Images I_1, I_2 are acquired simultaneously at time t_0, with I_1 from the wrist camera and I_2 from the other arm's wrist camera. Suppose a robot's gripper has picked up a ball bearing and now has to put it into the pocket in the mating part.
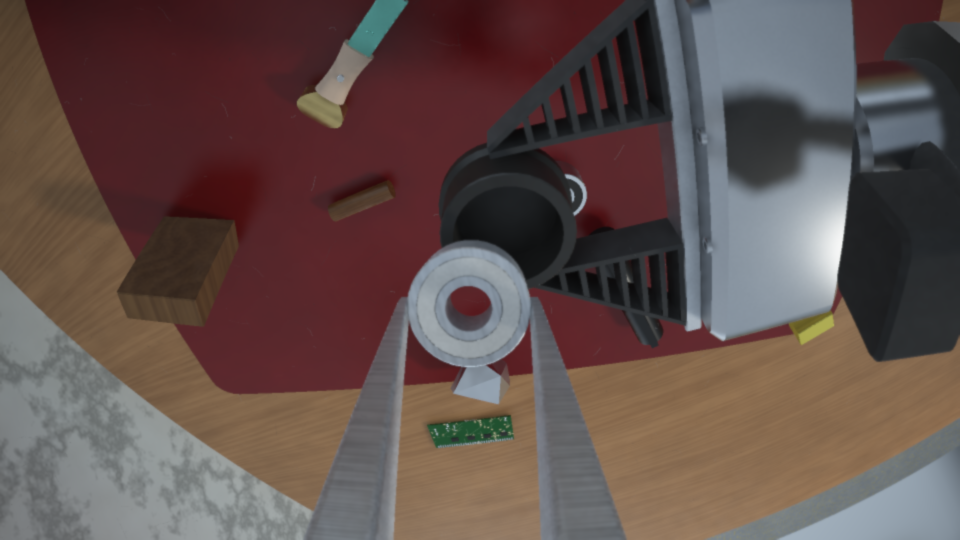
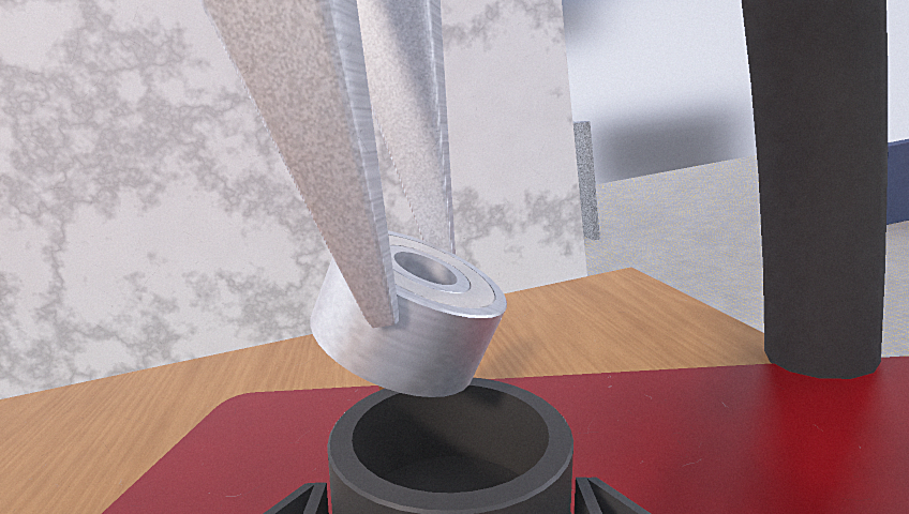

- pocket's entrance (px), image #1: [508, 237]
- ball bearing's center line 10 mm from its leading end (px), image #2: [415, 292]
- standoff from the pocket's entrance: 9.4 mm
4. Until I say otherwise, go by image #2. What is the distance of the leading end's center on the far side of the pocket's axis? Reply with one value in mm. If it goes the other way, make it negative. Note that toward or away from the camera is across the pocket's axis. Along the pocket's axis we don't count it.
13.7
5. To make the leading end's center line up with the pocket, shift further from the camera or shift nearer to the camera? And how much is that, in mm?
nearer, 13.7 mm
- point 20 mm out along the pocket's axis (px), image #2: [448, 307]
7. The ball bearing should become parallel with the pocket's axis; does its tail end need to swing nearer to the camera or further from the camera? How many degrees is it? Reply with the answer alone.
further, 6°
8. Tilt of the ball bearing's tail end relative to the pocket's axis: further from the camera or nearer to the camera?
nearer
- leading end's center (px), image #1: [471, 295]
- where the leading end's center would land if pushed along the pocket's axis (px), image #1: [471, 276]
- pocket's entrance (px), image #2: [450, 429]
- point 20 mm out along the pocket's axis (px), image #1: [512, 278]
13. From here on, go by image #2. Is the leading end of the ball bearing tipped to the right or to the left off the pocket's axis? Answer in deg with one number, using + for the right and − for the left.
-23
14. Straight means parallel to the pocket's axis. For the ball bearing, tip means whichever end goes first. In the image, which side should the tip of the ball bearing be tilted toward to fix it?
Right
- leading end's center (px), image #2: [394, 341]
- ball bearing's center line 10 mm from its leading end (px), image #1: [469, 304]
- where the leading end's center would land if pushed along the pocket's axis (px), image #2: [396, 390]
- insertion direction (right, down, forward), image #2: [0.01, 0.97, 0.23]
